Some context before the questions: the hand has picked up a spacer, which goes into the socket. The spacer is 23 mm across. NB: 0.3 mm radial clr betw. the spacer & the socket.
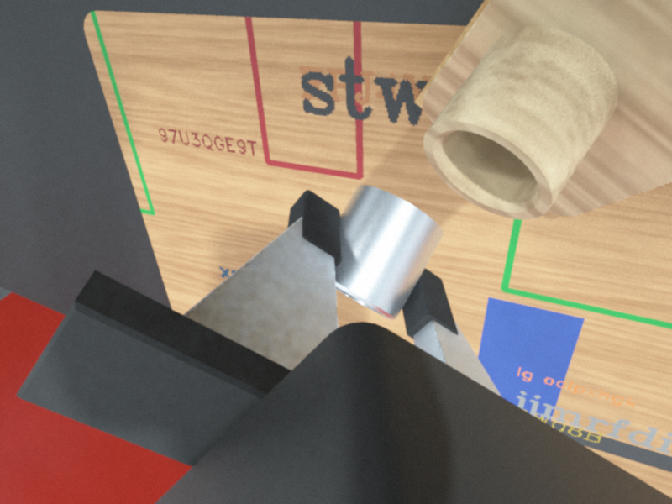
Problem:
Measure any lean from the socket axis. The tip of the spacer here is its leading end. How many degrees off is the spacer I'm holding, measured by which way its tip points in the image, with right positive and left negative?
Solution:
-6°
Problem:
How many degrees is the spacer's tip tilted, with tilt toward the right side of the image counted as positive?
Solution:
-6°
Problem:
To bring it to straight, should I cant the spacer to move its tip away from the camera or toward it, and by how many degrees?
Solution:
Tip away from the camera, 7°
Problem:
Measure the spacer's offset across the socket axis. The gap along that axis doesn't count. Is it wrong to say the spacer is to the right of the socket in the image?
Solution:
Yes
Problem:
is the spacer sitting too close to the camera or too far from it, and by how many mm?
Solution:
too far from the camera, 7 mm
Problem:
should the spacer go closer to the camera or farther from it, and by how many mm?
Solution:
closer to the camera, 7 mm
